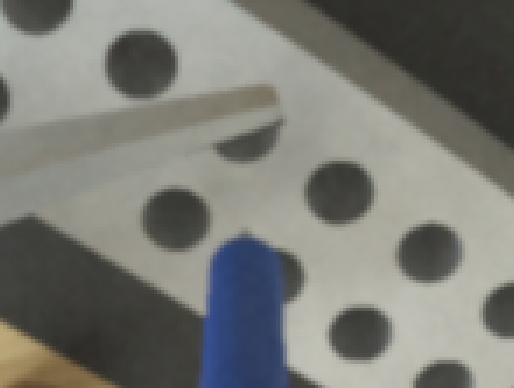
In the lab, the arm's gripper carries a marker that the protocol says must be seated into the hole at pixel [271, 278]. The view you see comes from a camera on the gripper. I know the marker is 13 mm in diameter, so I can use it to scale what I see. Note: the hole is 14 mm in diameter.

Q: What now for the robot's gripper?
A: Shift the marker 4.6 mm to the right and 14.9 mm away from the viewer. Then slide it straight in.
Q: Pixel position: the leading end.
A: (245, 231)
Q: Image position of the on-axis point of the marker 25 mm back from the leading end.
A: (245, 293)
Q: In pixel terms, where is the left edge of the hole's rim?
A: (236, 280)
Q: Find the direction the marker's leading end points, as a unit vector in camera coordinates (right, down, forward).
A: [-0.01, -0.54, 0.84]
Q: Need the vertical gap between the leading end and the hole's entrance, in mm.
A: 8.9 mm
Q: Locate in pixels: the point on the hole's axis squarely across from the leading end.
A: (272, 299)
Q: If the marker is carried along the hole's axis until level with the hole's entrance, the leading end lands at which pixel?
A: (245, 212)
